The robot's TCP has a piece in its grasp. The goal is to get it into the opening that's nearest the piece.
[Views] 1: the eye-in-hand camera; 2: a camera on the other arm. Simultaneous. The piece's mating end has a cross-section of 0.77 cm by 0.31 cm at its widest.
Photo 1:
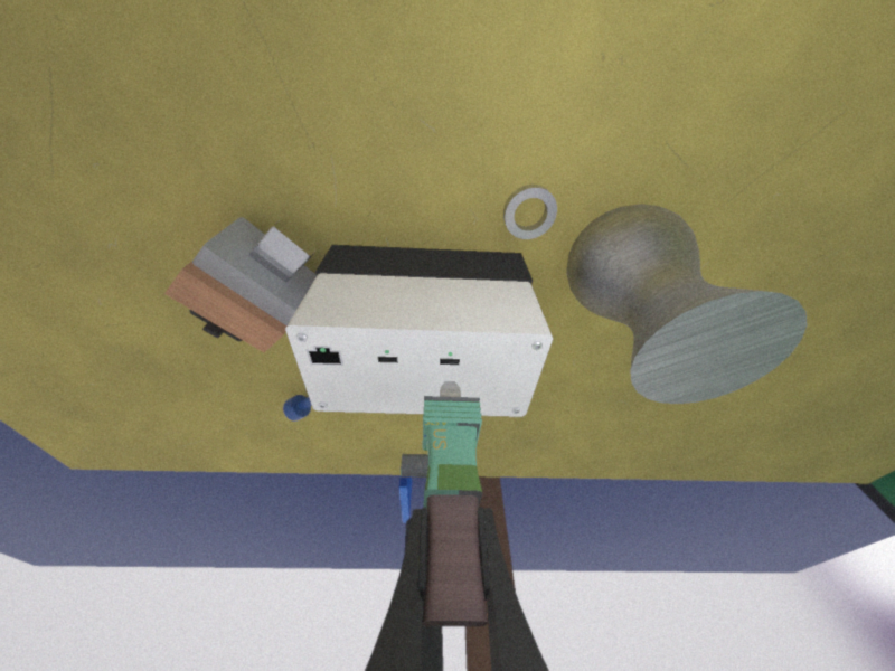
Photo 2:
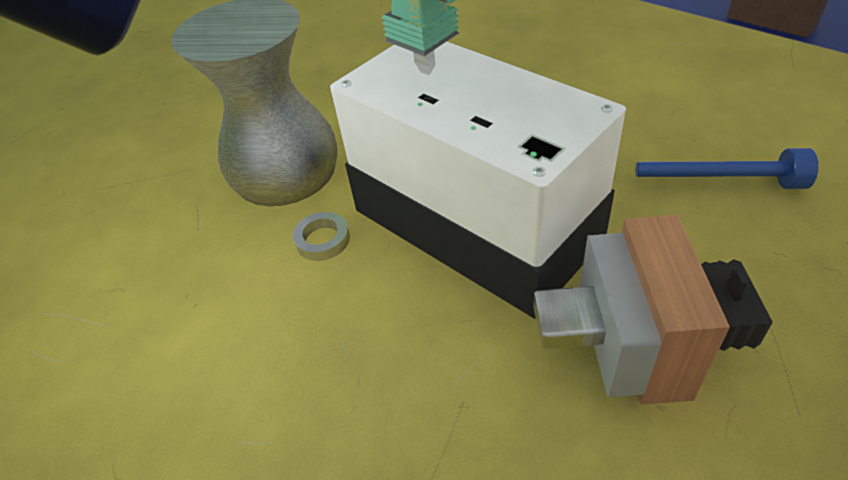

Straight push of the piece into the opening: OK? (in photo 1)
Yes. It's lined up and straight, so push it straight in.
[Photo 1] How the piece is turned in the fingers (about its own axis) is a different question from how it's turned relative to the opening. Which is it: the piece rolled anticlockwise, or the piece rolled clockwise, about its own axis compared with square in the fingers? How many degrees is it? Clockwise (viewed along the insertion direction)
4° clockwise
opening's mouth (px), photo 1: [449, 361]
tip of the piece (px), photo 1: [449, 382]
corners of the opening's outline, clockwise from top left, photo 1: [439, 358], [459, 358], [459, 365], [439, 364]
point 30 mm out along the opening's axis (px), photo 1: [451, 423]
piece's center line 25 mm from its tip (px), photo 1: [451, 440]
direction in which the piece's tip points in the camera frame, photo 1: [0.00, -0.64, 0.77]
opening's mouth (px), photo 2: [428, 98]
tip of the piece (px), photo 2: [425, 72]
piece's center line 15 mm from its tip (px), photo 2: [422, 35]
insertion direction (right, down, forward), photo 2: [0.09, 0.69, 0.72]
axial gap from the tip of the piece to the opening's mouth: 11 mm
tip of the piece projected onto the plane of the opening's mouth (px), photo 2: [428, 99]
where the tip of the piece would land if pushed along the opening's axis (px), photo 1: [449, 361]
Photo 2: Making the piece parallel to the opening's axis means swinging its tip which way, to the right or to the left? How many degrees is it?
0°
